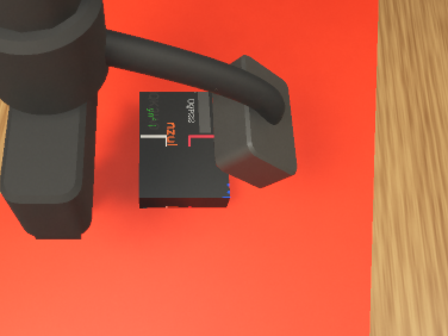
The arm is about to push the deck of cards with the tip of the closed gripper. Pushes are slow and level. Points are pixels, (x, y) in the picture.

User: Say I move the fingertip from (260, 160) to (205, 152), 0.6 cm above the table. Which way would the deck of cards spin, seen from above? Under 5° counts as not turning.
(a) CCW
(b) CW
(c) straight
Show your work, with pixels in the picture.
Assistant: In the picture, it goes mostly left.
The center of mass is at (182, 148).
The push's line passes through the center of mass.
Pushing left, through the center of mass, slides it with almost no turn.
Answer: c
